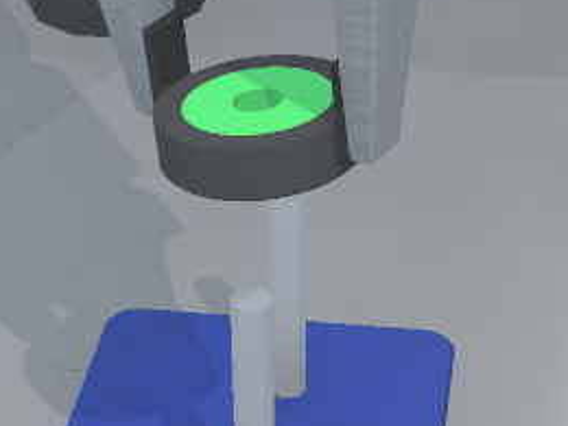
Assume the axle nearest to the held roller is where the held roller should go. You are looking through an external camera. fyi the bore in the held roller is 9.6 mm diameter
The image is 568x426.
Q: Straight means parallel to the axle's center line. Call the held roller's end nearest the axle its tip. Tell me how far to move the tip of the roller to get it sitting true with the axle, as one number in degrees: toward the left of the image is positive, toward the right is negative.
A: 5°

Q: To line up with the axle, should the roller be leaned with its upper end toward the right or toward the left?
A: Its upper end should be leaned toward the right.

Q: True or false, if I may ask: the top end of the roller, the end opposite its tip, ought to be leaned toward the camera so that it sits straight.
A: True

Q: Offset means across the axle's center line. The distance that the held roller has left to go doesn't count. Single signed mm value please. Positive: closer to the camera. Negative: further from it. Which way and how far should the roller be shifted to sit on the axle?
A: -13.9

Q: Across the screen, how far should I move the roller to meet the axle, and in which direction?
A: 3.0 mm to the left
